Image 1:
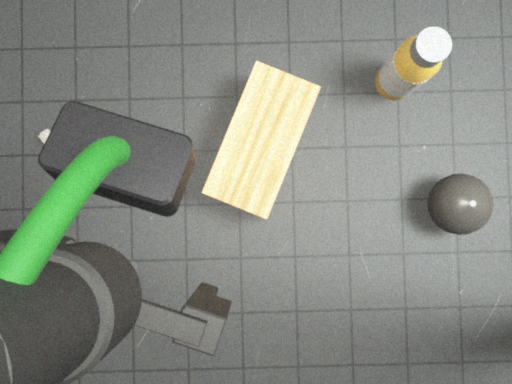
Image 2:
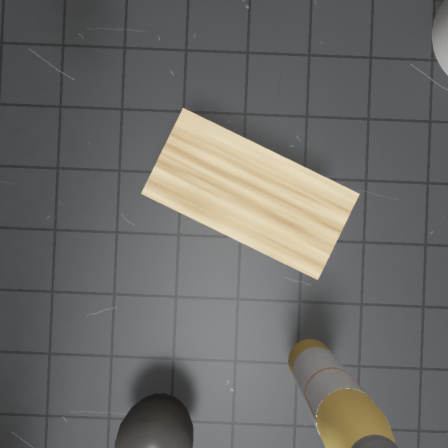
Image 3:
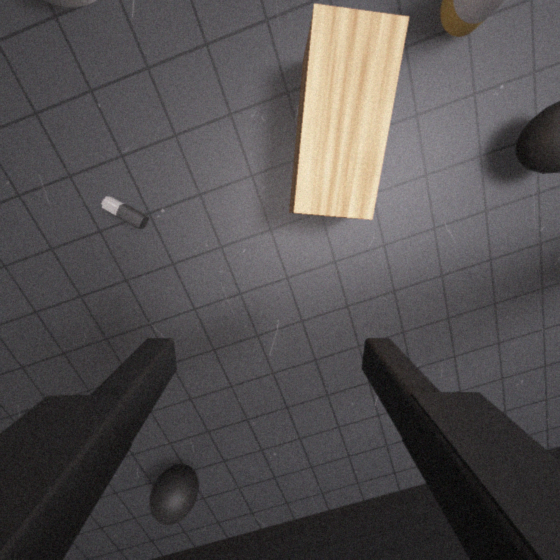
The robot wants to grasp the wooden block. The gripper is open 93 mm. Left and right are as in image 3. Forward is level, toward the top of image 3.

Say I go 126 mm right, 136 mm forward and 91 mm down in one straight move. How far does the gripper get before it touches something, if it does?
About 194 mm
